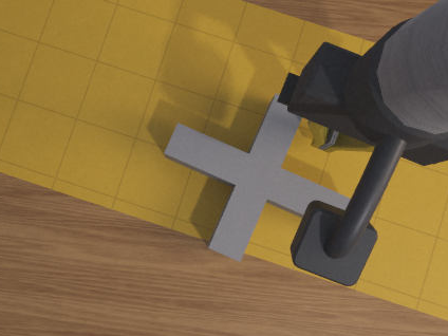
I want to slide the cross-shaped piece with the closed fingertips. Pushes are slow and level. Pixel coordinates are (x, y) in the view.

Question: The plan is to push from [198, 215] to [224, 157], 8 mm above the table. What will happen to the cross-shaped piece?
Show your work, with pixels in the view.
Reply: In the view, it goes mostly up.
The center of mass is at [255, 177].
The push's line passes left of the center of mass.
Pushing up, left of the center of mass, turns it clockwise.
Answer: It slides, and turns clockwise by about 20° (seen from above).
